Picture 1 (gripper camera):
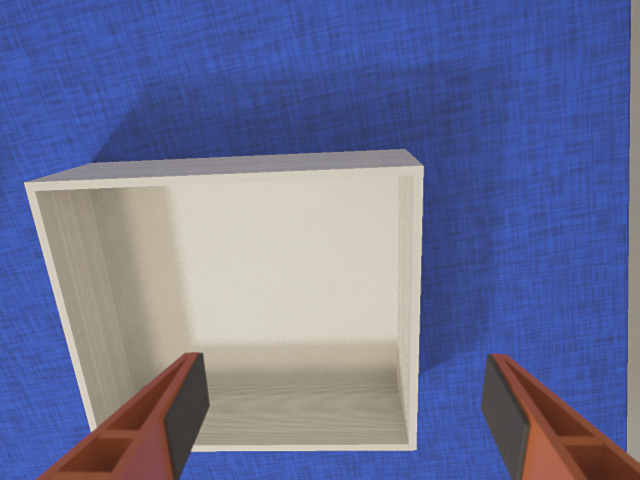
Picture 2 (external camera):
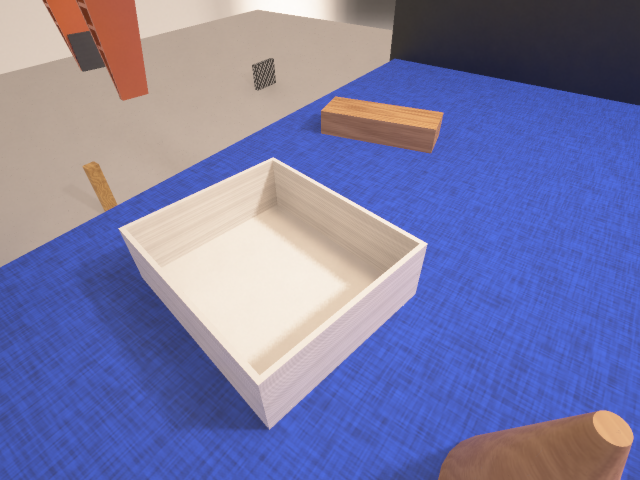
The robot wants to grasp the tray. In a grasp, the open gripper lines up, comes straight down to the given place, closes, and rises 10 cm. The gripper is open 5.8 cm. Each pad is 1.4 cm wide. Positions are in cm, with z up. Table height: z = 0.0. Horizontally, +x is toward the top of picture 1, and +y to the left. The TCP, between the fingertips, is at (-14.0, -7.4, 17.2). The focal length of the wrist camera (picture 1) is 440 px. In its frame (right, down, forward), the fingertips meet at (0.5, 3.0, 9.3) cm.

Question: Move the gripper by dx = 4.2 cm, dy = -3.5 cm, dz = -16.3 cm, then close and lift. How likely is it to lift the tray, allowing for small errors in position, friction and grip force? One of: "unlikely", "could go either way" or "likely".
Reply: unlikely

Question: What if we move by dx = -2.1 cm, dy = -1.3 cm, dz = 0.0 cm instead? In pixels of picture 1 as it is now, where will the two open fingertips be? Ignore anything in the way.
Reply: (269, 458) and (530, 463)
